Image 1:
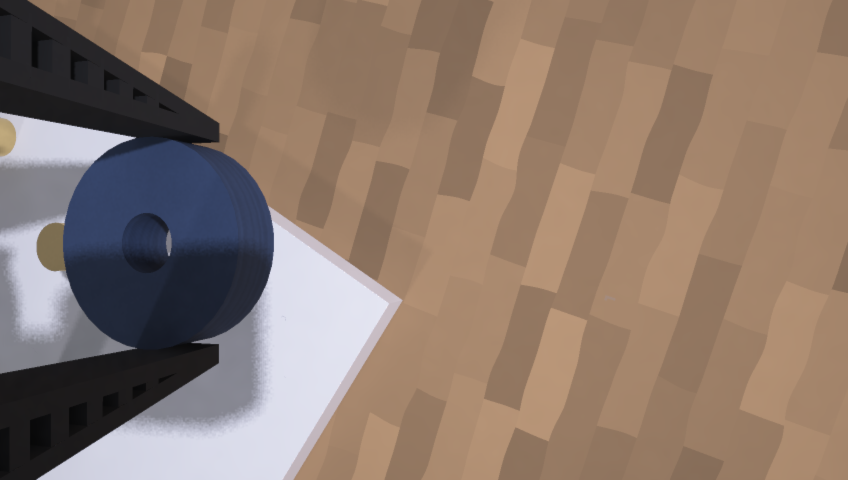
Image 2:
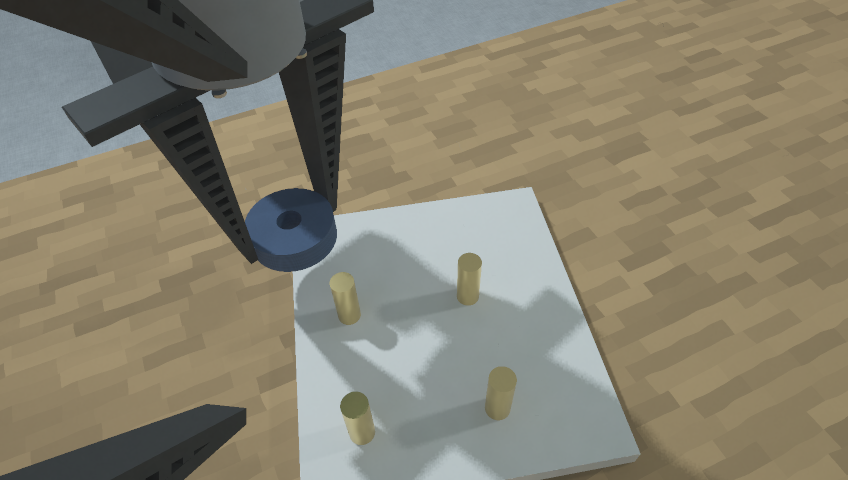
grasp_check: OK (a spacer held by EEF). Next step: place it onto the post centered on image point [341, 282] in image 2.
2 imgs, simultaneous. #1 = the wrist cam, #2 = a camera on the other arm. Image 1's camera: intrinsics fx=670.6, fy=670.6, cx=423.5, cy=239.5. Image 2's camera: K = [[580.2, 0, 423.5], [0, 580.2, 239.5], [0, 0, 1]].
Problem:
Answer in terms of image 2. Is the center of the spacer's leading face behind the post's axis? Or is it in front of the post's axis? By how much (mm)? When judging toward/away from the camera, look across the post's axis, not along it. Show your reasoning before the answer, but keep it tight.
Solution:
Image 2: leading end at (294, 237), post at (341, 282)
Image 1: leading end at (189, 243), post at (55, 246)
Let g be the gap along the axis, d the offset away from image 2's camera, and s the offset to the right in image 2
s ≈ -16.7 mm
In image 2 it looks 28.0 mm out along the axis: 0.59 g + 0.81 d + 0.04 s = 28.0
In image 1 it looks -26.7 mm out along the axis: 0.73 g - 0.63 d + 0.28 s = -26.7
Solving: g = 0.2 mm, d = 35.2 mm
Answer: behind, 35.2 mm
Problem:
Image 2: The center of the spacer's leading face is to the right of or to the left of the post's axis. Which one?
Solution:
left
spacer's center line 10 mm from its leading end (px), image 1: (159, 243)
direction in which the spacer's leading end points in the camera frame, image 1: [0.31, 0.01, 0.95]
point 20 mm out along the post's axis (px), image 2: (335, 256)
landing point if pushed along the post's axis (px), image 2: (294, 237)
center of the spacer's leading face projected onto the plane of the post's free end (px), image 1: (189, 243)
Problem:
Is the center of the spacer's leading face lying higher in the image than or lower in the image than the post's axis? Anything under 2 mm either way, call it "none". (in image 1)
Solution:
none
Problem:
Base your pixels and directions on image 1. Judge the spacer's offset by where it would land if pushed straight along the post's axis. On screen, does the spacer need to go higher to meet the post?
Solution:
No
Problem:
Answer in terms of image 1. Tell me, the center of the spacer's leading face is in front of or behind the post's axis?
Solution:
in front
